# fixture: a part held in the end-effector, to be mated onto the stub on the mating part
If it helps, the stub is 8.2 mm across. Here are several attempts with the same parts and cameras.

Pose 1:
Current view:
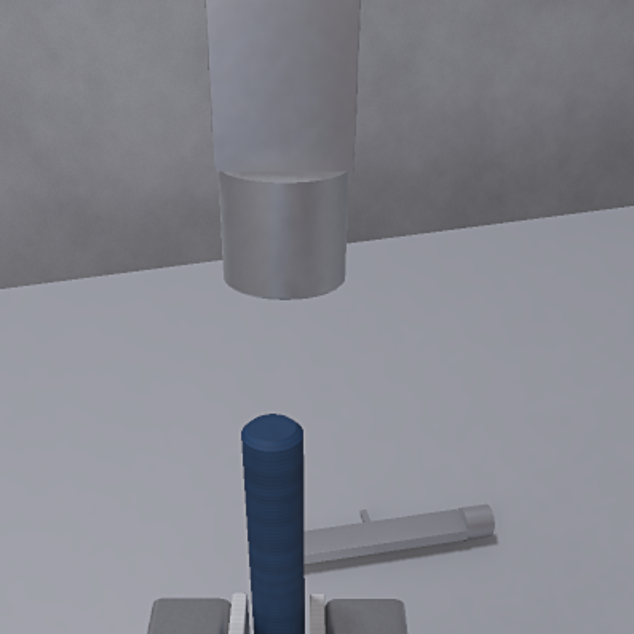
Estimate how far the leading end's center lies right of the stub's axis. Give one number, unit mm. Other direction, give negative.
2.0

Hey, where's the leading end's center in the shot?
(284, 279)

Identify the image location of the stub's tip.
(272, 427)

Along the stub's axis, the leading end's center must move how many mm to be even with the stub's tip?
22.6 mm

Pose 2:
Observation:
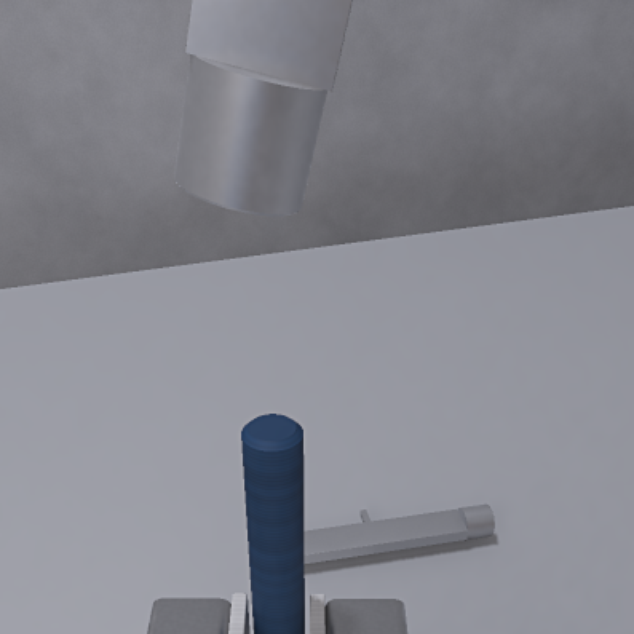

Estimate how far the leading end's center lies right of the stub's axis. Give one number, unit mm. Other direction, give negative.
-2.7

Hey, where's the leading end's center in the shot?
(238, 193)

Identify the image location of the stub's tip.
(272, 427)

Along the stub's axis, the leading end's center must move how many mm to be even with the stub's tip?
31.6 mm

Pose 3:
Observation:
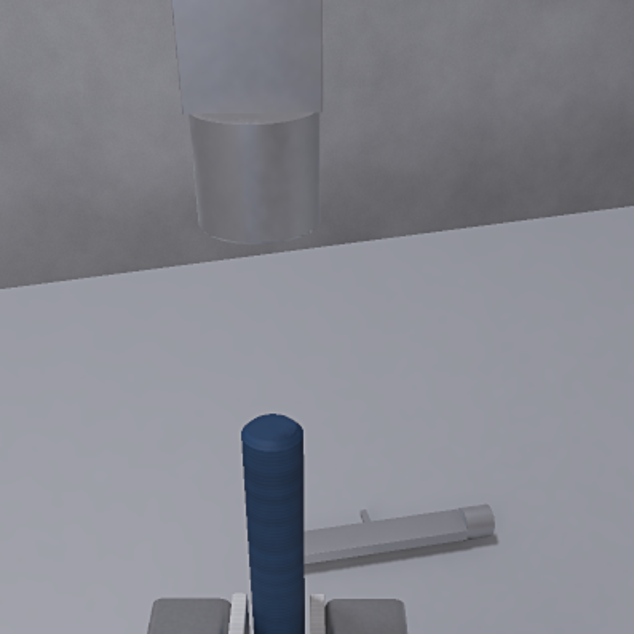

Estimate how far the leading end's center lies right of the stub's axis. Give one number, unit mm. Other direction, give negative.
-0.6

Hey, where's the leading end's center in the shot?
(259, 222)

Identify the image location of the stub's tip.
(272, 427)

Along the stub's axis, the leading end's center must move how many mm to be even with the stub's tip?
27.0 mm

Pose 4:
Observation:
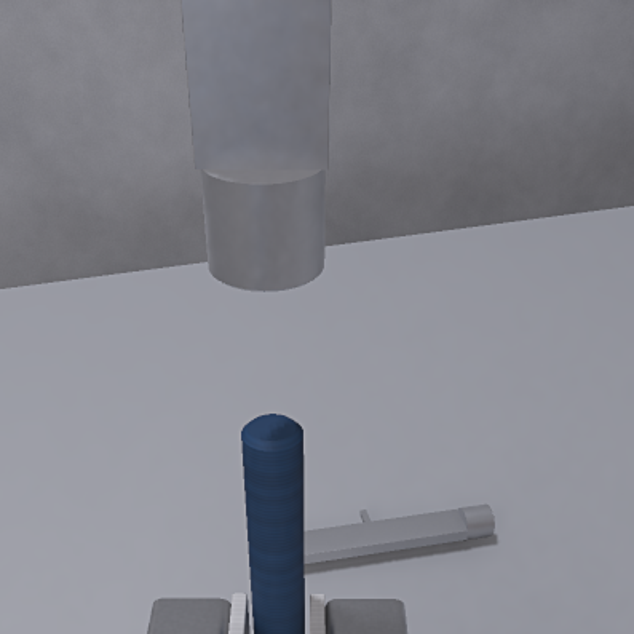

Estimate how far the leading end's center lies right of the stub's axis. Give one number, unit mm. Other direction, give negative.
0.0

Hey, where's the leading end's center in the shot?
(266, 267)

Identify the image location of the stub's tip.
(272, 427)

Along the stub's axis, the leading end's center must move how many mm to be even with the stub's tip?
21.5 mm

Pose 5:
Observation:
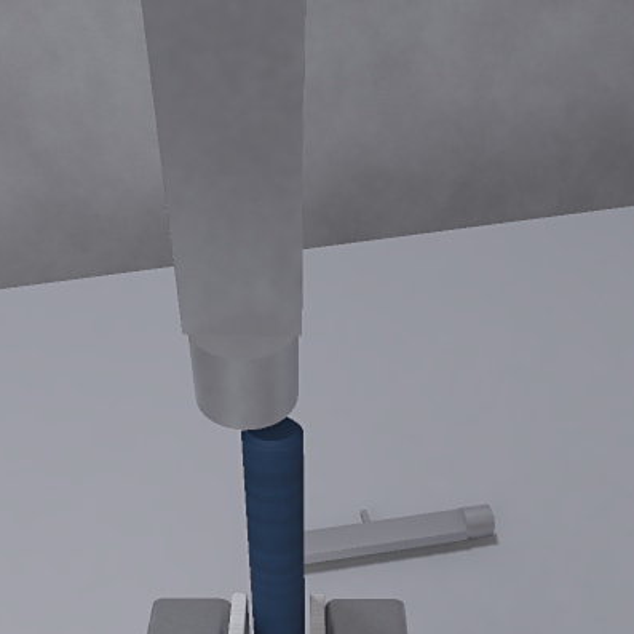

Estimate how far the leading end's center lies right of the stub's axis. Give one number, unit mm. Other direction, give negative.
-3.0

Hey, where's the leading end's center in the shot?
(247, 394)

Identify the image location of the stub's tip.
(272, 427)

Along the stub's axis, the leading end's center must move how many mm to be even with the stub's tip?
4.1 mm

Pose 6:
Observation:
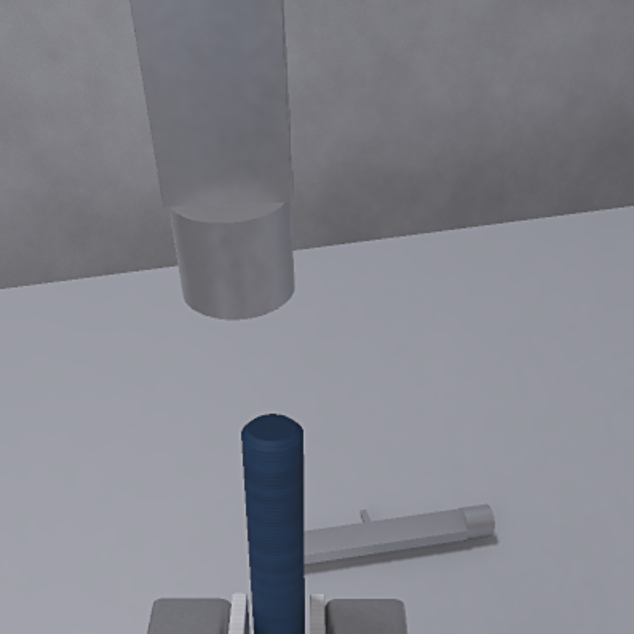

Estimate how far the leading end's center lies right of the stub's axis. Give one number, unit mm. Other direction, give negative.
-3.3

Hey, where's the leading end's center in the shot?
(239, 291)

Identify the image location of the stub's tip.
(272, 427)

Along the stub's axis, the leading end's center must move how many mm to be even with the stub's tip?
18.0 mm

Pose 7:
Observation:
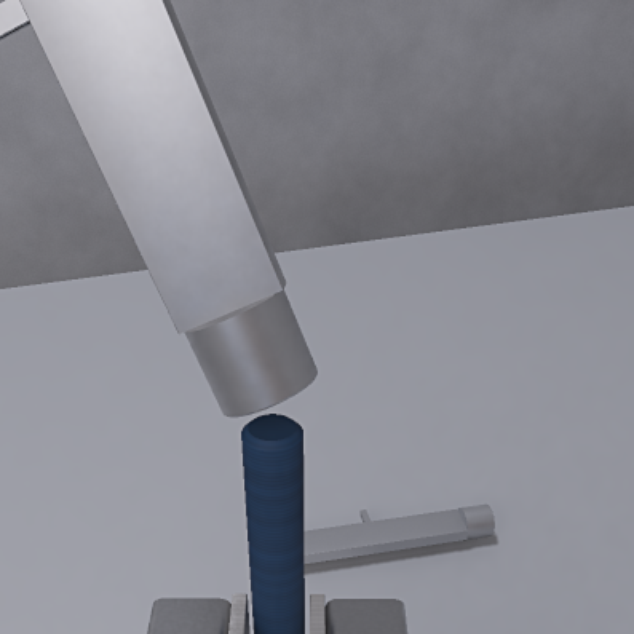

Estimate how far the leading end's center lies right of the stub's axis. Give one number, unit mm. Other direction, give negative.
0.0

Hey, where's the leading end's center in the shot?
(270, 394)

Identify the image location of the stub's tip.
(272, 427)

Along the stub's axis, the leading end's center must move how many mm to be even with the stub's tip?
4.9 mm
